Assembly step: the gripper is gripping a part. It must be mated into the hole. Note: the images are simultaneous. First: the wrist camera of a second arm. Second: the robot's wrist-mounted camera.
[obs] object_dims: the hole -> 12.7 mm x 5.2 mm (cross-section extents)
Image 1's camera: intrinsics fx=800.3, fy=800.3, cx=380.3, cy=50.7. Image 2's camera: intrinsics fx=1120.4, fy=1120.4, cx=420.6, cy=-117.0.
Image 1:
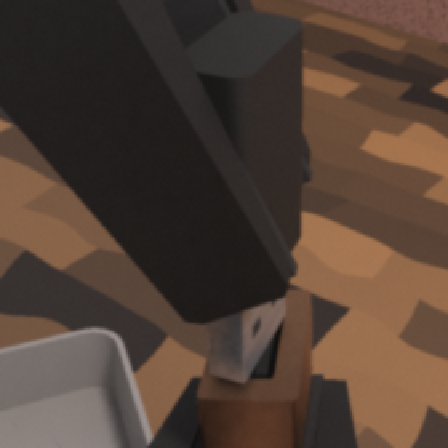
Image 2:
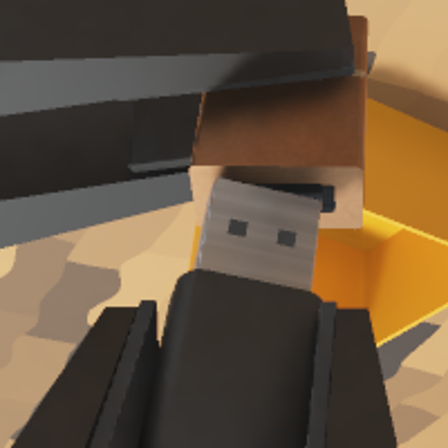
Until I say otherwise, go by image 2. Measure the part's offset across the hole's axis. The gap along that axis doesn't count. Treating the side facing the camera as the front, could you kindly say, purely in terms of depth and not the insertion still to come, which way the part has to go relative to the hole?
Toward the back
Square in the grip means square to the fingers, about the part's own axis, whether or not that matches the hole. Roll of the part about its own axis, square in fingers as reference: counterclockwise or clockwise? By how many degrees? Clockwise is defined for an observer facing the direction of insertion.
clockwise, 17 degrees
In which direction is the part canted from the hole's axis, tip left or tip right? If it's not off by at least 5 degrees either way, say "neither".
neither
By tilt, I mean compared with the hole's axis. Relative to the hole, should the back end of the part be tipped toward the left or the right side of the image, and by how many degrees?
Toward the right side, 2 degrees
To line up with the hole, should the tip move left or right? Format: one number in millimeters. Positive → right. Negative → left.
1.5
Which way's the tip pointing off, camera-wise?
Toward the camera.
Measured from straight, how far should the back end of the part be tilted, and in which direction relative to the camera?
2°, toward the camera
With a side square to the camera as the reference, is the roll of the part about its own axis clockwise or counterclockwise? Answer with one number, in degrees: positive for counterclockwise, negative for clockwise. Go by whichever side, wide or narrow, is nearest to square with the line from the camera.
-8
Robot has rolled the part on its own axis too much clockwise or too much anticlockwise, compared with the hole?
clockwise
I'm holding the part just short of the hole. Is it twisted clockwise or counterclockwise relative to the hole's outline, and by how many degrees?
Clockwise, 17 degrees.
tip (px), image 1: (249, 342)
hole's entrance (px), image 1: (259, 339)
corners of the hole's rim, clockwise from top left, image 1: (246, 303), (286, 304), (273, 379), (228, 378)
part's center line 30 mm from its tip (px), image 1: (244, 126)
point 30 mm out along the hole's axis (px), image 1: (249, 120)
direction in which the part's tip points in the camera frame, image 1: [-0.05, 0.90, 0.42]
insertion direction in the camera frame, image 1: [-0.02, 0.92, 0.38]
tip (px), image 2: (264, 198)
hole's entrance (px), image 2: (278, 198)
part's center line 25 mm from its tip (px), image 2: (227, 428)
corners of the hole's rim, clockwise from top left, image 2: (219, 183), (335, 184), (335, 212), (222, 211)
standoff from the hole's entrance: 0.7 mm
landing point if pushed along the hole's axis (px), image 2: (265, 193)
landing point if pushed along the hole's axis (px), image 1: (249, 347)
